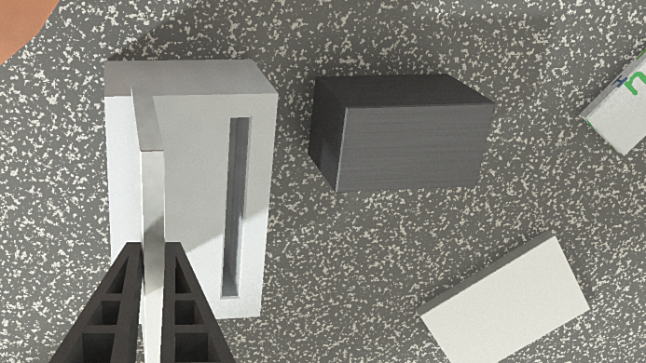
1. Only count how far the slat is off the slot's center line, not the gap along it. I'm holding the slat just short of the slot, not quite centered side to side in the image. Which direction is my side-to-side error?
Leftward.

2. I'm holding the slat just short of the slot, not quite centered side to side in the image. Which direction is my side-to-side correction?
Rightward.

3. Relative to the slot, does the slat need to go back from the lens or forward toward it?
Back from the lens, 15.7 mm.

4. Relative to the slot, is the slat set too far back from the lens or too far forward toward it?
Too far forward toward the lens, 15.7 mm.

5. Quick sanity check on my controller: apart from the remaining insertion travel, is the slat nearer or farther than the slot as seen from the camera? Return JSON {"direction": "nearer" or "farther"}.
{"direction": "nearer"}
